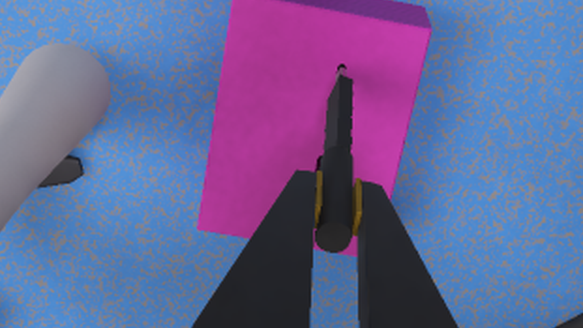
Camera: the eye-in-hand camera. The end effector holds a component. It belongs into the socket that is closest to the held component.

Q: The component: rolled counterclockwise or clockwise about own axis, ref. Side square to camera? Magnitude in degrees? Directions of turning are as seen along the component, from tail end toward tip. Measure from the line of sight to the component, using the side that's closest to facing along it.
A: Can't tell exactly from this view: probably between 27.0 degrees clockwise and 4.0 degrees counterclockwise. A closer look or another angle would help.
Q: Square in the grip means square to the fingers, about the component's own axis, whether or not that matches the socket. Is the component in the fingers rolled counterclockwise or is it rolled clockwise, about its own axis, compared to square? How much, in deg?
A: Can't tell exactly from this view: somewhere between 35.0 degrees clockwise and 4.0 degrees clockwise. I'd look again from closer, or from another side.
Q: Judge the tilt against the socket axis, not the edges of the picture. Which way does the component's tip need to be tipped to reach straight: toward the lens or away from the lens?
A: Away from the lens, by 7.2°.
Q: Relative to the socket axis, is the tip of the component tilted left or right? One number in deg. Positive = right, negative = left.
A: 1.5
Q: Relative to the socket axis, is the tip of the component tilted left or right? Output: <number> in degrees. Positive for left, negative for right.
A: -1.5
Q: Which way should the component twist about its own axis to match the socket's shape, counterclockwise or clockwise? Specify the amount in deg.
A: Can't tell exactly from this view: probably between 14.0 degrees clockwise and 17.0 degrees counterclockwise. I'd look again from closer, or from another side.
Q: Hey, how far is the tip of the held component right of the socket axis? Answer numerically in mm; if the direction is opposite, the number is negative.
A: -0.1
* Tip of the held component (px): (340, 72)
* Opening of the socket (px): (341, 72)
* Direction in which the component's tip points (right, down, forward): [0.02, -0.51, 0.86]
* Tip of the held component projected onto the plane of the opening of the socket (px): (340, 71)
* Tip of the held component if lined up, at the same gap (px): (341, 72)
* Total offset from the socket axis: 0.1 mm
